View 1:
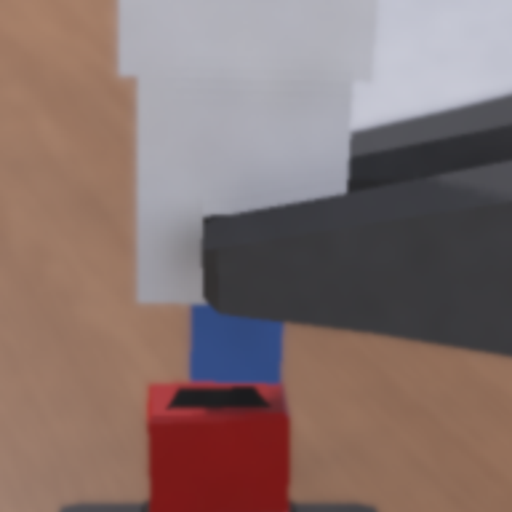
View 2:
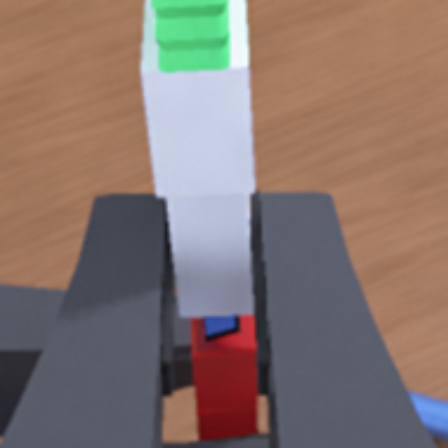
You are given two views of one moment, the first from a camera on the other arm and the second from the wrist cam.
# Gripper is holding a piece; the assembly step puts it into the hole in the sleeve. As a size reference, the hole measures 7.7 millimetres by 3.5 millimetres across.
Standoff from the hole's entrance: 2 mm
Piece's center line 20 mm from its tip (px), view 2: (207, 154)
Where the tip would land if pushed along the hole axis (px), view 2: (220, 321)
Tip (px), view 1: (235, 375)
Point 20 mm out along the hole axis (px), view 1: (215, 131)
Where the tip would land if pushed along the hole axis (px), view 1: (235, 397)
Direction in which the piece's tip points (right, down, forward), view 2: [0.07, 0.80, 0.60]
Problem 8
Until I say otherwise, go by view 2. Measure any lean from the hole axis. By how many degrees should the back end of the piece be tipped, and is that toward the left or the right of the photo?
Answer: 1.5°, toward the right.
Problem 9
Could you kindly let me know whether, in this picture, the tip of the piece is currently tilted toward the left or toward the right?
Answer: The tip is tilted toward the right.
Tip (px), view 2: (220, 308)
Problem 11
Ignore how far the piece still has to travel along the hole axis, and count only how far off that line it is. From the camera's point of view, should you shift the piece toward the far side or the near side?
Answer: The far side
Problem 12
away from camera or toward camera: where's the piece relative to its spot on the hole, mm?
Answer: toward camera, 1 mm
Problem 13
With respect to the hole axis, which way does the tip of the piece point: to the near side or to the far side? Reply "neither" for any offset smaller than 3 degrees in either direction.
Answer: neither
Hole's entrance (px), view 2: (221, 311)
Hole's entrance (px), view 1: (217, 397)
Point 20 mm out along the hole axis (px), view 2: (214, 155)
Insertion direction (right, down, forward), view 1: [0.01, 0.91, 0.41]
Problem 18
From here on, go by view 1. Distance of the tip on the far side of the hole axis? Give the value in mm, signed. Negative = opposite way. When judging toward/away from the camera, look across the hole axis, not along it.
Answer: 0
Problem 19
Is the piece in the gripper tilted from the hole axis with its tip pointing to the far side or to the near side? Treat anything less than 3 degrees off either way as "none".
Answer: none
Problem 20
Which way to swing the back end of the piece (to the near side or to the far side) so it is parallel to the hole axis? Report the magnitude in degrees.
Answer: Far side, 1.5 degrees
